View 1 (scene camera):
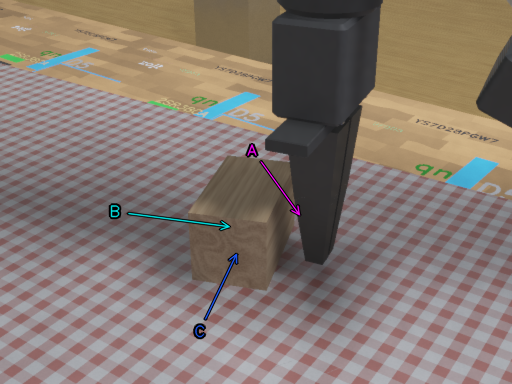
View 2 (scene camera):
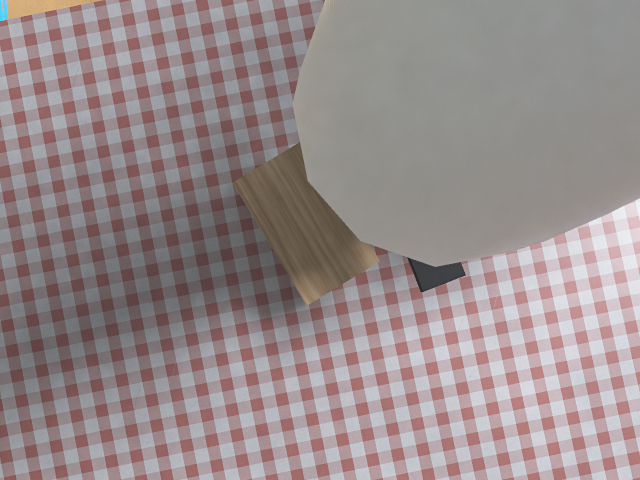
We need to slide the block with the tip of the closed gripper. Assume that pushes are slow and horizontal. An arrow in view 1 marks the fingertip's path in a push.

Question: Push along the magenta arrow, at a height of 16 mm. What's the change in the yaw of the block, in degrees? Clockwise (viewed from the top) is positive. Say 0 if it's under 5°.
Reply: 33
